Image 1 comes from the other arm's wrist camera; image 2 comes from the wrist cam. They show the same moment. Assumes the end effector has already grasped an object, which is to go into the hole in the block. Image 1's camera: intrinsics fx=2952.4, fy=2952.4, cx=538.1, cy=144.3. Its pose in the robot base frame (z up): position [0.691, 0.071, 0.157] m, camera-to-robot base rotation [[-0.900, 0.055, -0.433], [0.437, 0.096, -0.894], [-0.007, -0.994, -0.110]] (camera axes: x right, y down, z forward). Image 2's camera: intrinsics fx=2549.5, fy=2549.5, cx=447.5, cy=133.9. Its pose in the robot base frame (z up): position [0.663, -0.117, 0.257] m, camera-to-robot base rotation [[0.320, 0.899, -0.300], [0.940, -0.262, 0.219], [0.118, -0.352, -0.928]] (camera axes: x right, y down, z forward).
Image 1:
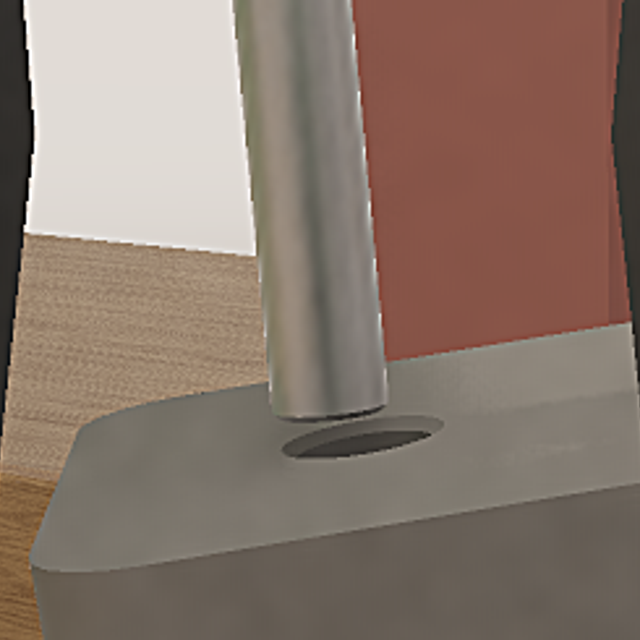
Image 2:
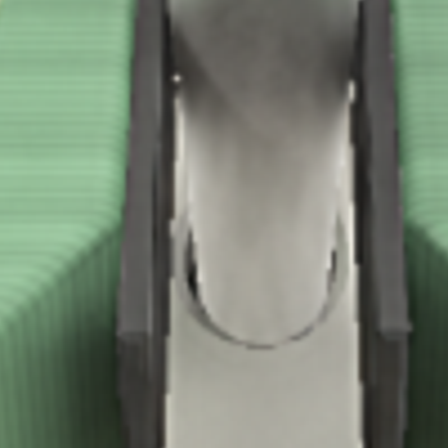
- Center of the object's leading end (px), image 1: (331, 413)
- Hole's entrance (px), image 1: (362, 436)
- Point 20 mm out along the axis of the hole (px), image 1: (311, 121)
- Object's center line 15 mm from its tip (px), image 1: (308, 173)
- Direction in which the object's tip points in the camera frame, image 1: [0.09, 0.99, 0.07]
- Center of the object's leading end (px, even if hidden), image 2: (263, 282)
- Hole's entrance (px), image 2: (260, 258)
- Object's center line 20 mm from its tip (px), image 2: (263, 190)
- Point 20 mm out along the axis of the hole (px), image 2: (276, 190)
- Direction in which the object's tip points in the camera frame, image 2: [-0.07, 0.28, 0.96]
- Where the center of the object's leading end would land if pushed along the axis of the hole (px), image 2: (262, 287)
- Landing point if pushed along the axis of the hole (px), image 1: (335, 442)
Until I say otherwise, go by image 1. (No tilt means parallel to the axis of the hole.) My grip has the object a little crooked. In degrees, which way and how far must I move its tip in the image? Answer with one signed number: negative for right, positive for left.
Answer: -4°
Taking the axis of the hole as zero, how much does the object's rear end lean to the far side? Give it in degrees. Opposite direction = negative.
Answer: 2
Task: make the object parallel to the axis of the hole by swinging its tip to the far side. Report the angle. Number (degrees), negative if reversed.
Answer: 2
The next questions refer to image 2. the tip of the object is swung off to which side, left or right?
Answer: right
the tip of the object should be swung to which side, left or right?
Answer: left
